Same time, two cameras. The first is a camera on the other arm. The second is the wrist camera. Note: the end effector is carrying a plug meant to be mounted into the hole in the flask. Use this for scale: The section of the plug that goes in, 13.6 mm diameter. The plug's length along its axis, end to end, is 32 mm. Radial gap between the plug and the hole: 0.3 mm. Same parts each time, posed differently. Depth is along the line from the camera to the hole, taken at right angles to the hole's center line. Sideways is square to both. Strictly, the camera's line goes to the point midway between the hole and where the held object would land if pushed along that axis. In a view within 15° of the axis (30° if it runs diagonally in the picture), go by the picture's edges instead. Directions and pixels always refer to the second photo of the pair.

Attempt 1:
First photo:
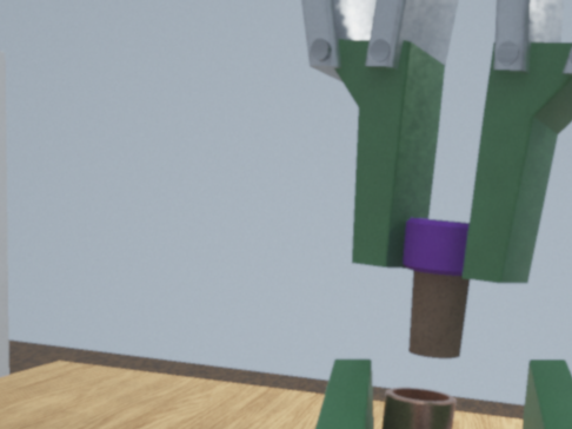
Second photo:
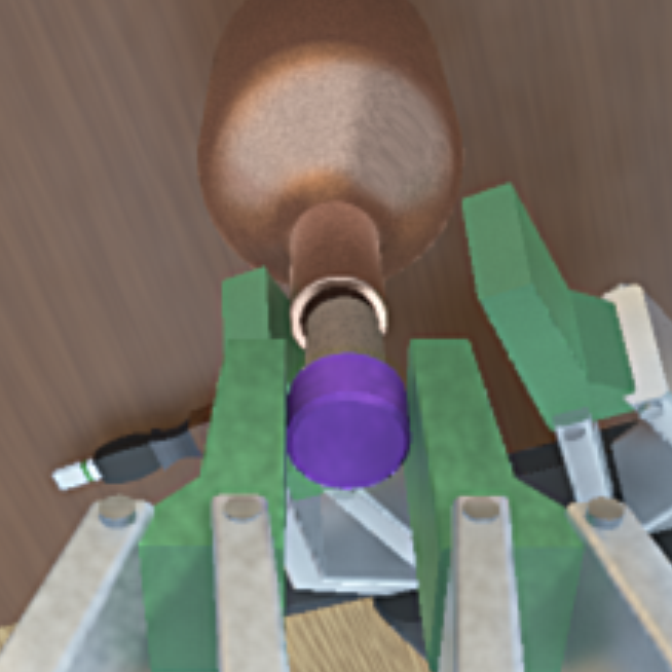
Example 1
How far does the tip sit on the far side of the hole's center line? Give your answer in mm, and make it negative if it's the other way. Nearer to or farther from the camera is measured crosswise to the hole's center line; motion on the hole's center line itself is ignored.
-4.1
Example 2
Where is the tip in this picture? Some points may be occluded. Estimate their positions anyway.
[343, 329]

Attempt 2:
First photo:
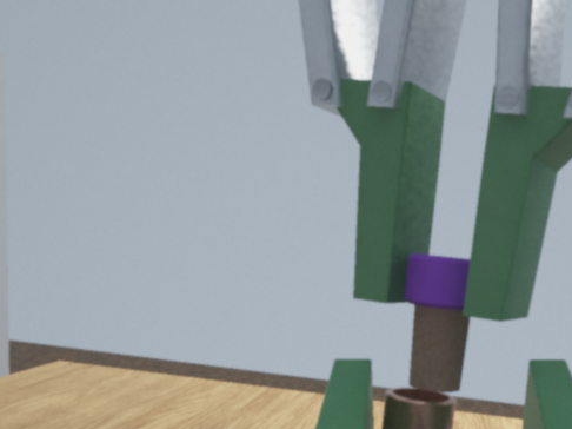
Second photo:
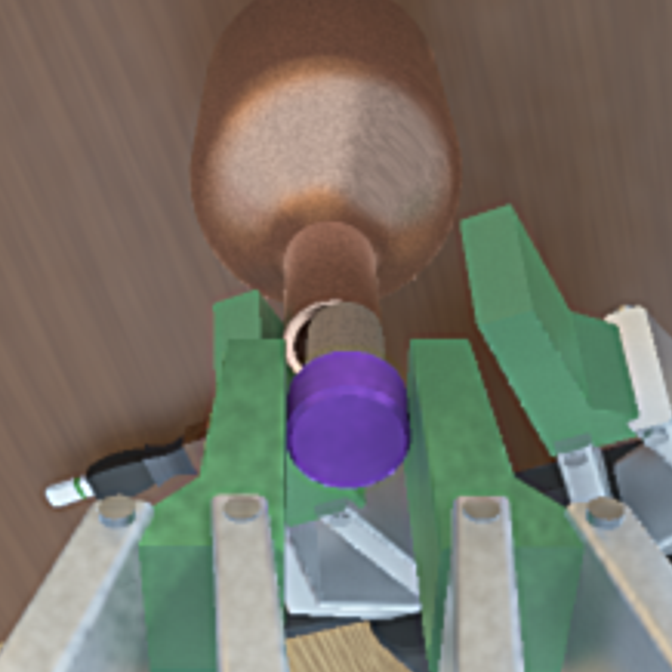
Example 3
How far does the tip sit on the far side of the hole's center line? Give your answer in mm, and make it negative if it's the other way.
-3.3
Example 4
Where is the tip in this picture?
[345, 334]

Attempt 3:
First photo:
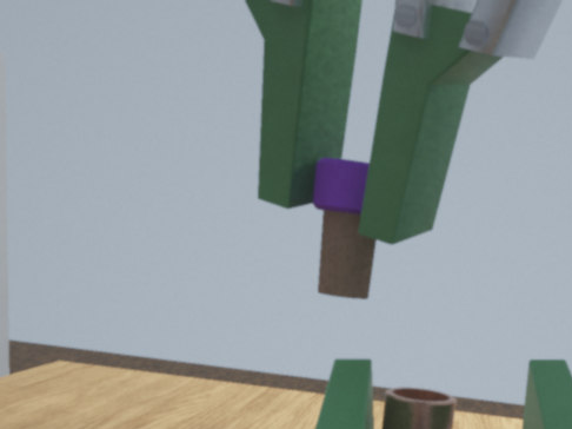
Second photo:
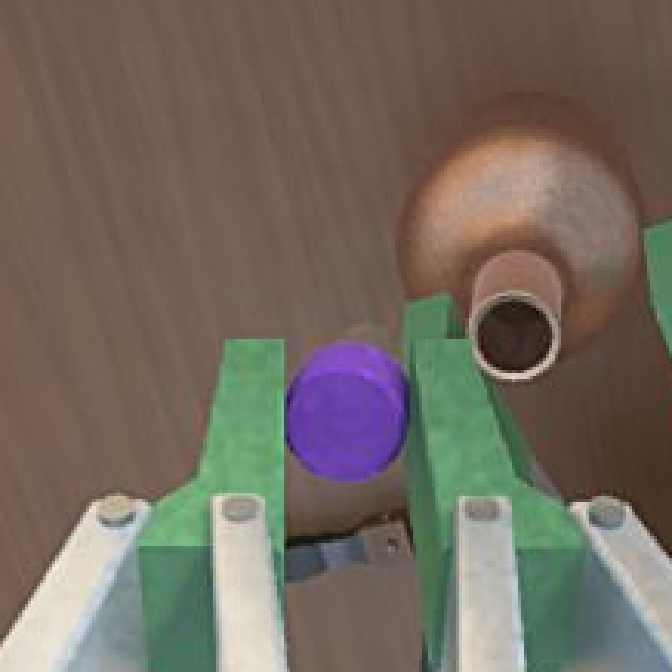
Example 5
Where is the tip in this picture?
[368, 358]

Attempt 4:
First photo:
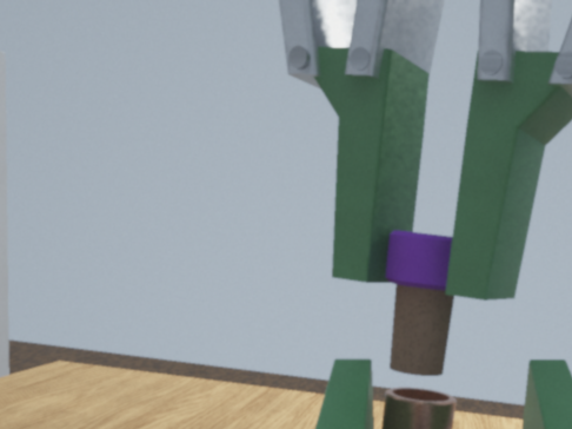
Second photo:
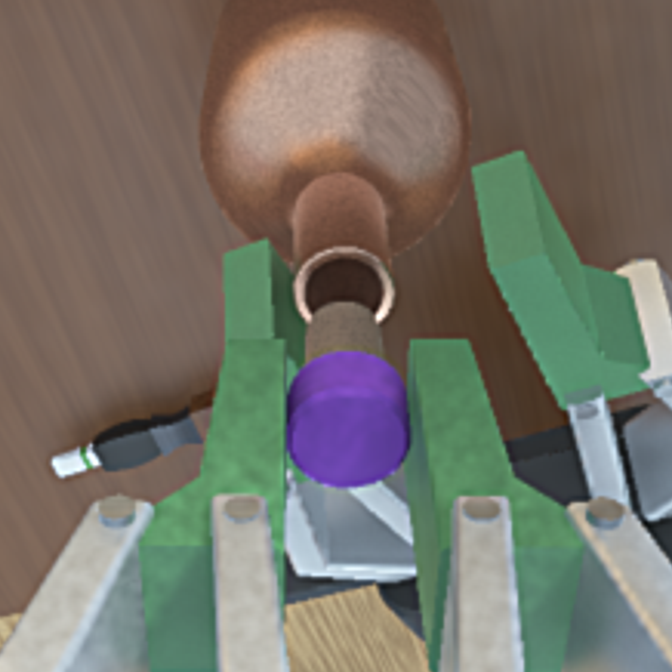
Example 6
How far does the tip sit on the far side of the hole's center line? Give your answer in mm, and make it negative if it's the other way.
4.2
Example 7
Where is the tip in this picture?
[343, 334]

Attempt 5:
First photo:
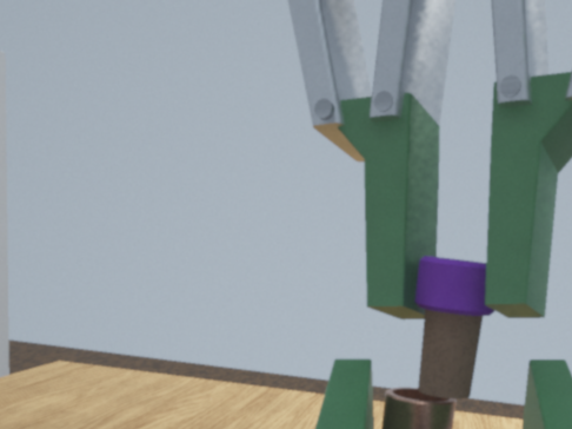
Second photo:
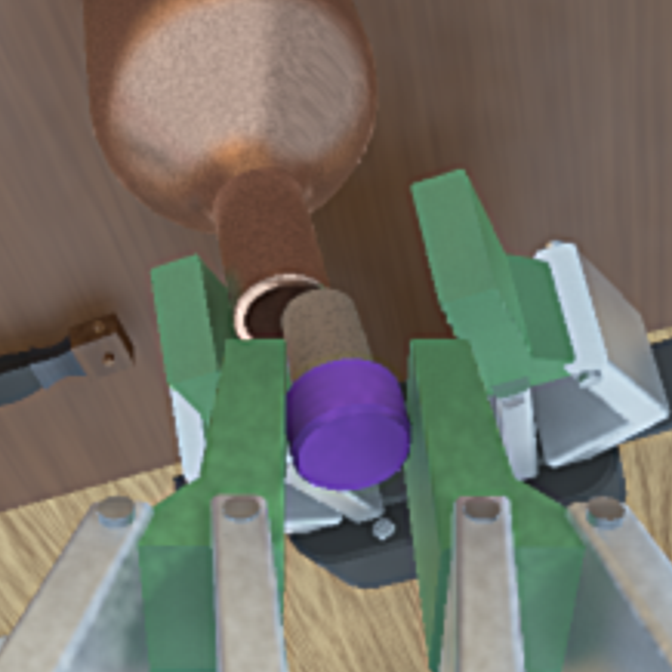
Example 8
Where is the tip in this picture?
[319, 318]

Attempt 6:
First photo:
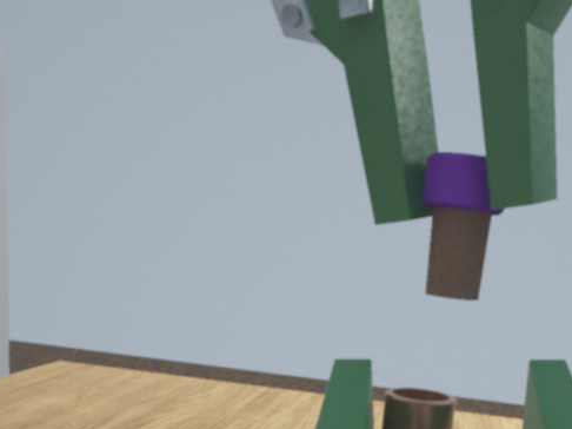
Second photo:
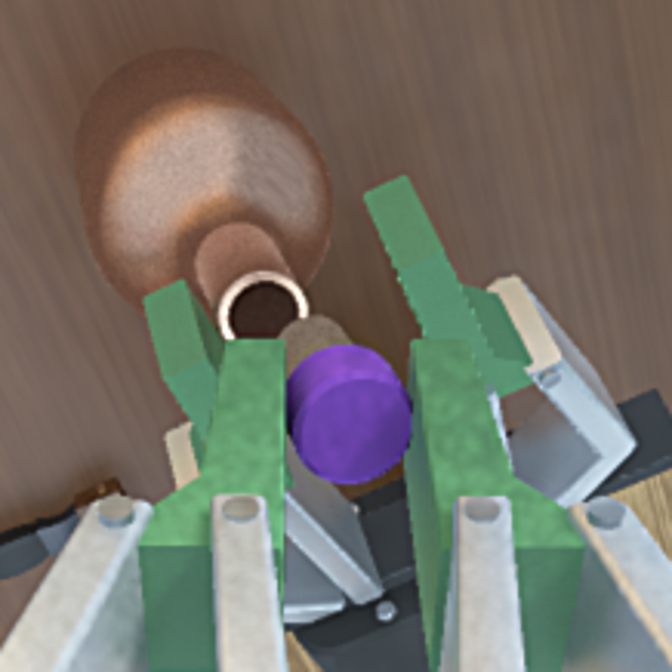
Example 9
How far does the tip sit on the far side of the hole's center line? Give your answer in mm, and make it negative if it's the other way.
-0.7
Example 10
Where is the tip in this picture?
[311, 350]
